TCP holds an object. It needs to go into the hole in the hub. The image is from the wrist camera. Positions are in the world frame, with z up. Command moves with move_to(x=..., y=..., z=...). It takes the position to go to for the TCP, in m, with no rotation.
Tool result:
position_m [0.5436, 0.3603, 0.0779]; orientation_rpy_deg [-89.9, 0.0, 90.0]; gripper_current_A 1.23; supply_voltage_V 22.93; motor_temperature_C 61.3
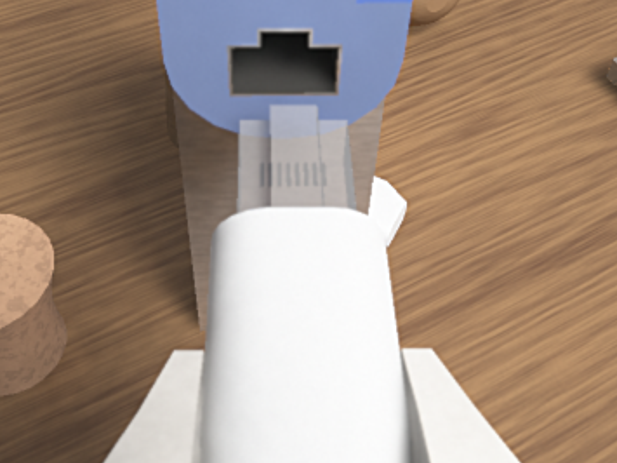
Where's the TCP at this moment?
[0.5436, 0.3603, 0.0779]
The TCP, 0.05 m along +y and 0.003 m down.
move_to(x=0.5436, y=0.4103, z=0.0749)
